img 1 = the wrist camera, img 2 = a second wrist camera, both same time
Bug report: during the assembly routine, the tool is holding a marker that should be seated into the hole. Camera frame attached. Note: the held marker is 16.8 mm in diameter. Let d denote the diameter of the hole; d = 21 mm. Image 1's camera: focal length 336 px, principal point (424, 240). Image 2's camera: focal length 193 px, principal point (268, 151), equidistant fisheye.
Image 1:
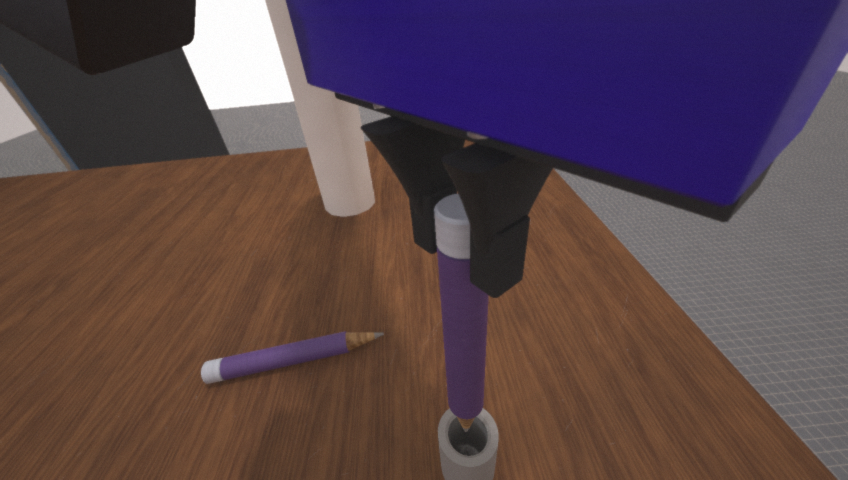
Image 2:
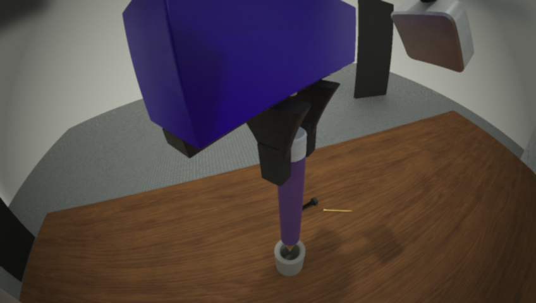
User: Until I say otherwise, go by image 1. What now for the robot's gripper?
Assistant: It's lined up and straight, so push it straight in.
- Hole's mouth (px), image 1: (467, 432)
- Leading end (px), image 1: (466, 430)
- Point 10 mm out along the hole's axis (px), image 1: (467, 423)
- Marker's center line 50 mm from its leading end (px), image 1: (465, 377)
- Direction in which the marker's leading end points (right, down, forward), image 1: [0.08, 0.80, 0.59]
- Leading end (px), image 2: (289, 250)
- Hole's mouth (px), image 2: (289, 250)
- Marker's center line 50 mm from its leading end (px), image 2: (290, 226)
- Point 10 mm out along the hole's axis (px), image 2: (290, 246)
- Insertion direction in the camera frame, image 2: [0.08, 0.81, 0.59]
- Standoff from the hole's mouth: 1.6 mm
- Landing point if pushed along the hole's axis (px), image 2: (289, 251)
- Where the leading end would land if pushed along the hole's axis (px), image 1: (466, 431)
